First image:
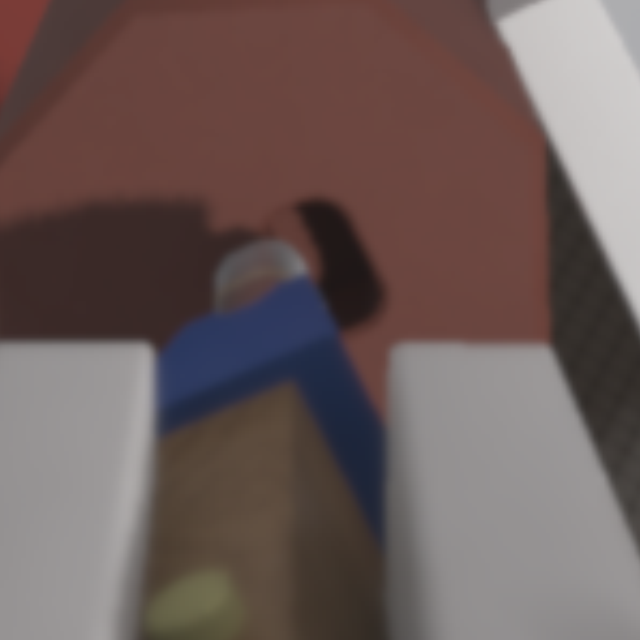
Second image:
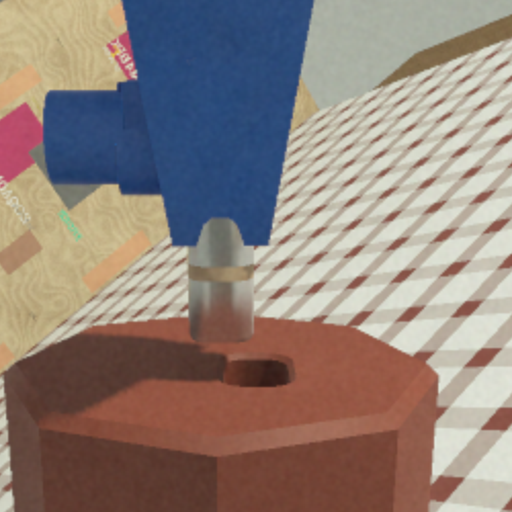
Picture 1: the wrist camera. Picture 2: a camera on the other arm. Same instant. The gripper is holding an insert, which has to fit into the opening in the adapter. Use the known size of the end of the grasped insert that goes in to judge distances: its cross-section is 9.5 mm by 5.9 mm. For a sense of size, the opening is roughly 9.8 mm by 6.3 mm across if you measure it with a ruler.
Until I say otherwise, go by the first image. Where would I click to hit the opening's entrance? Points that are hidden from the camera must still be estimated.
(322,271)
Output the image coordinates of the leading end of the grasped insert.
(276,304)
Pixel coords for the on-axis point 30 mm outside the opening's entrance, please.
(331,465)
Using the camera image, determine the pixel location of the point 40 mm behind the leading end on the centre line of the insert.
(269,609)
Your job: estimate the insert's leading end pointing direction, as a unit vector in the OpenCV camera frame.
[0.01, -0.27, 0.96]
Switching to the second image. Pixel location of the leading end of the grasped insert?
(221,330)
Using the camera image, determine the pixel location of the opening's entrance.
(256,368)
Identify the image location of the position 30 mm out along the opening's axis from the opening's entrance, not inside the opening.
(259,28)
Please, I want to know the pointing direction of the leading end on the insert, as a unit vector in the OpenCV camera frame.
[0.01, 0.94, 0.35]
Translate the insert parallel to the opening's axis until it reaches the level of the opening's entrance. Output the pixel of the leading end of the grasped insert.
(221,367)
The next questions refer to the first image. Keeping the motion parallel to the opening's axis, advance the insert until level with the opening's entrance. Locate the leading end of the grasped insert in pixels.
(277,284)
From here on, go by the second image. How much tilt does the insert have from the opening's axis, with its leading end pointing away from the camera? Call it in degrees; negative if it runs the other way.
0
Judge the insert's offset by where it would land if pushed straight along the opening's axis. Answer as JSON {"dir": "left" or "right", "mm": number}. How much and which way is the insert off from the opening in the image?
{"dir": "left", "mm": 3.2}
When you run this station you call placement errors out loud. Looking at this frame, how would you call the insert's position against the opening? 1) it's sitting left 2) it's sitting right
1
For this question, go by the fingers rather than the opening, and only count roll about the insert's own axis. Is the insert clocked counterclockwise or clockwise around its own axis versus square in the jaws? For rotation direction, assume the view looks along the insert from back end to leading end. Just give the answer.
counterclockwise
